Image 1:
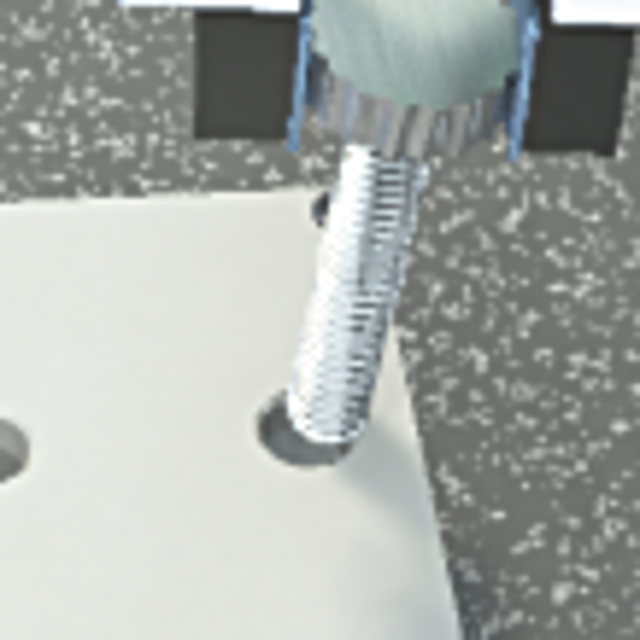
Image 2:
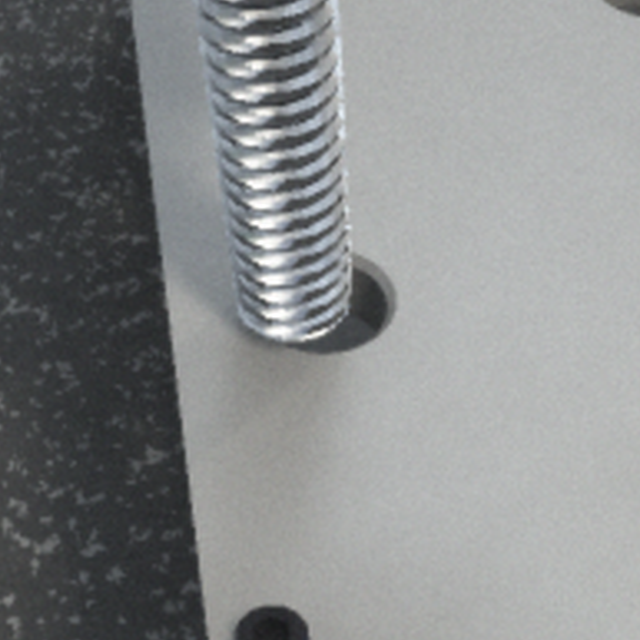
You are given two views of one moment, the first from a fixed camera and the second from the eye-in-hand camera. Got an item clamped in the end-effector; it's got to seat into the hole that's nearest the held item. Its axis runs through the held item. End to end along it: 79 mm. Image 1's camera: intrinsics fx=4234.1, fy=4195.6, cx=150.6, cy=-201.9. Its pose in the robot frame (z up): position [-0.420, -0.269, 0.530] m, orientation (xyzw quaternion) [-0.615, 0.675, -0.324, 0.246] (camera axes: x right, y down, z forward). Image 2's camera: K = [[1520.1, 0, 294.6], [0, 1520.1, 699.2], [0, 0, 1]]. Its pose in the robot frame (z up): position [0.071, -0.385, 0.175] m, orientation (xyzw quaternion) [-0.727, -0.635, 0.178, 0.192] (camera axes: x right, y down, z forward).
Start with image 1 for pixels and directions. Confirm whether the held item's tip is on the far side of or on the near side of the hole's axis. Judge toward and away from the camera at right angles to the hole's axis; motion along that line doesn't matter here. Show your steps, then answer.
Image 1: tip at [327, 412], hole at [305, 428]
Image 2: tip at [294, 303], hole at [324, 300]
Let g be the gap along the axis, d the offset away from image 1's camera, and s the offset to the right in image 1
s ≈ 2.8 mm
In image 1 it looks 2.6 mm out along the axis: 0.64 g + 0.77 d = 2.6
In image 2 it looks -0.3 mm out along the axis: 0.71 g - 0.7 d + 0.08 s = -0.3
Solving: g = 1.4 mm, d = 2.2 mm
So: far side
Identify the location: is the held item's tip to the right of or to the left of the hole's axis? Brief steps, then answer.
Tip at [327, 412], hole at [305, 428]
Gap along the axis ≈ 1.5 mm
Pushed straight in, it lands at [326, 419]
Its miss has a component of 19.4 px right
Scale that way ≈ 7.02 px/mm
Offset = 19.4 / 7.02 = 2.8 mm
So: right
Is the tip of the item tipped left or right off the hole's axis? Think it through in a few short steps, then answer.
Tip at [327, 412]
50 mm back along its center line: [381, 177]
If it were straight, that would be at [362, 176]
The difference has a component of 19.3 px right
At about 7.43 px/mm, that's 19.3 / 7.43 = 2.6 mm
Its rear end leans asin(2.6 / 50) = 3° that way, so its tip points left
So: left
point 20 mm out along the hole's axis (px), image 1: [318, 337]
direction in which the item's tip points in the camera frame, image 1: [-0.12, 0.74, 0.67]
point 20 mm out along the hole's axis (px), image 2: [324, 139]
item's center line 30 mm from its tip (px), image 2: [270, 42]
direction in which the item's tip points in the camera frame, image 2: [0.07, 0.50, 0.86]
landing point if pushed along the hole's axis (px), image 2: [294, 313]
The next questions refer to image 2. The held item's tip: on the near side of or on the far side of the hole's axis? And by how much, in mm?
near side, 1.8 mm
